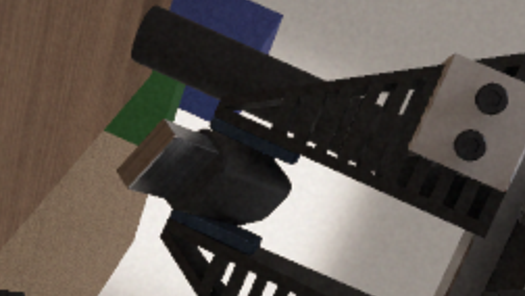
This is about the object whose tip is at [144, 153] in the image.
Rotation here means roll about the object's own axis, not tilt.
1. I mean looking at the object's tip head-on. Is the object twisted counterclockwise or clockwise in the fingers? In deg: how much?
clockwise, 24°
